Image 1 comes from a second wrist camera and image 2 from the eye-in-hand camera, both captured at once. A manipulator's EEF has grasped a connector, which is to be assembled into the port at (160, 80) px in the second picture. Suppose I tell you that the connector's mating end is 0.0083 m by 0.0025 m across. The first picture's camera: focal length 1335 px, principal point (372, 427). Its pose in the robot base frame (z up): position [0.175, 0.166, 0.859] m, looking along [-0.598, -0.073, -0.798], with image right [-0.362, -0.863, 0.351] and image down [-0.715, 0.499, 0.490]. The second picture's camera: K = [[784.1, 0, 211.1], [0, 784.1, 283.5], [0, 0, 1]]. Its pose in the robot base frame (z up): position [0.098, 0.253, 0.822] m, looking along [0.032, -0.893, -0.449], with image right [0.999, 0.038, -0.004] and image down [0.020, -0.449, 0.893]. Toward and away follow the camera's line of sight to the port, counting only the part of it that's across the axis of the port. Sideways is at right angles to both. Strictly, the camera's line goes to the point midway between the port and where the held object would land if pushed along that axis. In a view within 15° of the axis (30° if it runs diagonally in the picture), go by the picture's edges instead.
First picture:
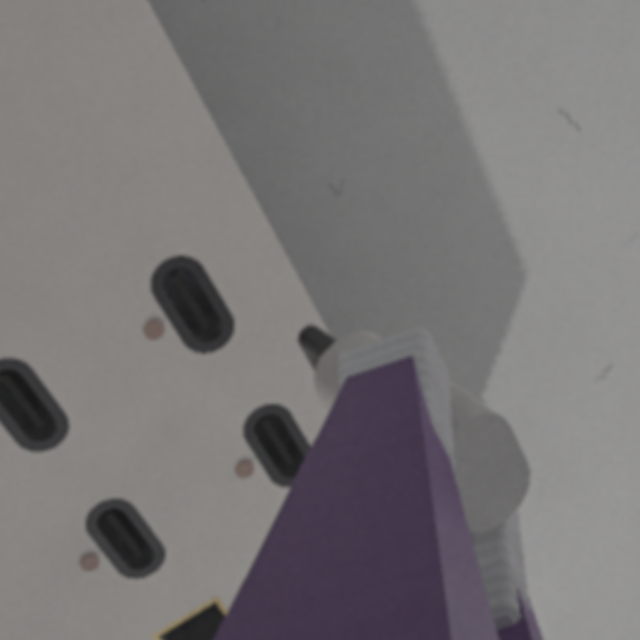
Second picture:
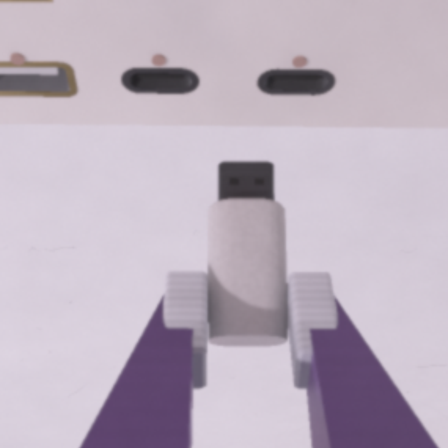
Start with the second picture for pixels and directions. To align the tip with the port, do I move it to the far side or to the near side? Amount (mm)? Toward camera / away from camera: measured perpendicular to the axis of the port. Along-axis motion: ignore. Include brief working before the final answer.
The second picture: tip at (246, 163), port at (160, 80)
The first picture: tip at (321, 359), port at (280, 446)
Let g be the gap along the axis, d the offset away from the second picture's camera, and s the offset to the right in the second picture
s ≈ 12.6 mm
In the second picture it looks 11.1 mm out along the axis: 0.75 g + 0.66 d - 0.05 s = 11.1
In the first picture it looks 7.5 mm across the axis (right is positive): 1.0 d - 0.01 s = 7.5
Solving: g = 8.9 mm, d = 7.6 mm
Final answer: Near side, 7.6 mm
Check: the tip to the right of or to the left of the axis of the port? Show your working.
Tip at (246, 163), port at (160, 80)
Gap along the axis ≈ 8.9 mm
Pushed straight in, it lands at (245, 115)
Its miss has a component of 85.0 px right
Scale that way ≈ 6.74 px/mm
Offset = 85.0 / 6.74 = 12.6 mm
Final answer: Right
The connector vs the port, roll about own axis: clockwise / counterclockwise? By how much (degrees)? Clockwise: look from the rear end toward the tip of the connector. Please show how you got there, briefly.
Across its tip, its midline runs from (218, 163) to (273, 164)
Matched to the port, that would run from (218, 163) to (273, 164)
So it's rolled about 0°
Final answer: 0 degrees
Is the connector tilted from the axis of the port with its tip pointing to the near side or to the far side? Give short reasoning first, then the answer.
If it were straight, the connector would be seen about 55° from end-on
It's seen about 66° from end-on
Its rear end leans 66 - 55 = 11° to the far side, so its tip points to the near side
Final answer: Near side
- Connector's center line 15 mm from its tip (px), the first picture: (405, 418)
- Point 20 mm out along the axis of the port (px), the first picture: (344, 554)
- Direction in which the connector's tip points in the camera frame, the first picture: [-0.51, -0.38, 0.77]
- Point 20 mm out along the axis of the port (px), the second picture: (155, 198)
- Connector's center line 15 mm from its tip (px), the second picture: (246, 260)
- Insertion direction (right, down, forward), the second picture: [0.00, -0.89, 0.45]
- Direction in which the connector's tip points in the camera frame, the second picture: [0.00, -0.96, 0.27]
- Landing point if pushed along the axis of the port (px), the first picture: (292, 319)
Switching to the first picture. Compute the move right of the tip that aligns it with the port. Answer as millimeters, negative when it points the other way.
-8.1
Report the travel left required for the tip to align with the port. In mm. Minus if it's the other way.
+8.1
